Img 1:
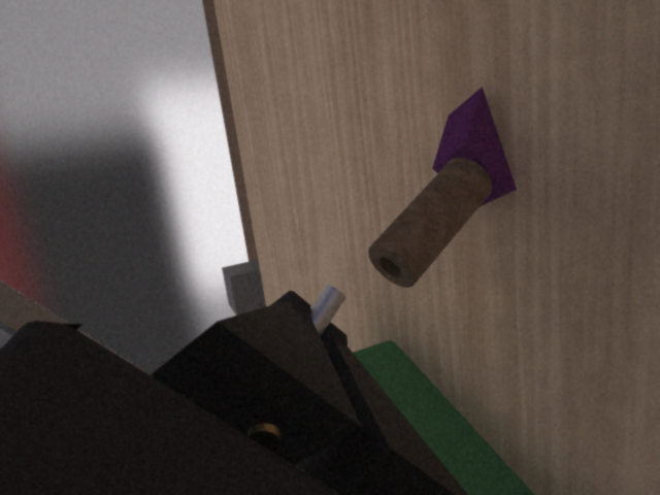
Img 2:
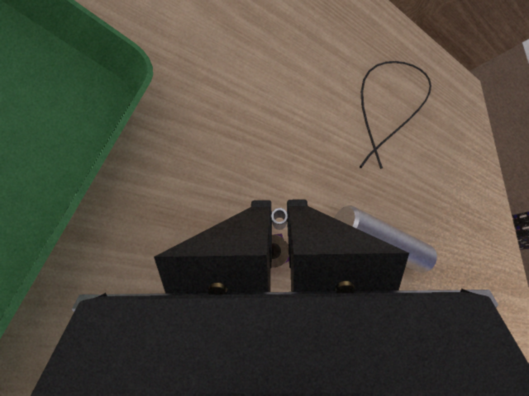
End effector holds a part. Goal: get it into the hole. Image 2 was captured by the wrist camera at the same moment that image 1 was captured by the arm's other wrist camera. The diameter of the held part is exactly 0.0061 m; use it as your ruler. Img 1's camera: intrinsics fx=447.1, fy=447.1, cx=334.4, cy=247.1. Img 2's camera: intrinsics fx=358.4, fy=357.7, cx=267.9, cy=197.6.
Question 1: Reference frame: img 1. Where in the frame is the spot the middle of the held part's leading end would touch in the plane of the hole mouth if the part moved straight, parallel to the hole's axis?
(362, 263)

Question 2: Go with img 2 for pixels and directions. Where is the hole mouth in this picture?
(273, 251)

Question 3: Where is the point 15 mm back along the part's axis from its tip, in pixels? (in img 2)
(279, 218)

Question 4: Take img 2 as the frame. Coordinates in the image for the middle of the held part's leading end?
(279, 222)

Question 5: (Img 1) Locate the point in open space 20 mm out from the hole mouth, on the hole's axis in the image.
(339, 325)

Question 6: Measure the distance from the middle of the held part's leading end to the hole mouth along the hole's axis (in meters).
0.011

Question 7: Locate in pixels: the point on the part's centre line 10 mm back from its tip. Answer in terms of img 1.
(315, 323)

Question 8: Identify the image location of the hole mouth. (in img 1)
(390, 267)

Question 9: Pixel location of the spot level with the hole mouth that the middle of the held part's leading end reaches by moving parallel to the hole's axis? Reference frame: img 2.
(275, 225)

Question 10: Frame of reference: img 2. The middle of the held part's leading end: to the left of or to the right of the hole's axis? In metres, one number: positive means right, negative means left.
0.001

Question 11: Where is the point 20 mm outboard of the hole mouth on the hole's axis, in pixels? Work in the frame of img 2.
(280, 249)

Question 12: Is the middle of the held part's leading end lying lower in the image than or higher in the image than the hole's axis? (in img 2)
Higher

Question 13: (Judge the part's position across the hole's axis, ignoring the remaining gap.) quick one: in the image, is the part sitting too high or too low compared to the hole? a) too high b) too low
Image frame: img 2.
a

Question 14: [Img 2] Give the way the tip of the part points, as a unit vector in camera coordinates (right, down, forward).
[0.03, 0.18, 0.98]

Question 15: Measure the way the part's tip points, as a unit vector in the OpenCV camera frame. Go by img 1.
[0.54, -0.78, 0.32]

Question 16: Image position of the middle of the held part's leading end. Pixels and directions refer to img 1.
(336, 291)

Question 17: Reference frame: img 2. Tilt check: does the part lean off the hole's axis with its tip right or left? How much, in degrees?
9.4° right

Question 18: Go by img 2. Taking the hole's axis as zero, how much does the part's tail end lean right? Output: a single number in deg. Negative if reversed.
-9.4

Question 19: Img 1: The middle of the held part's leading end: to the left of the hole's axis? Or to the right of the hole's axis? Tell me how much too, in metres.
0.006 m left
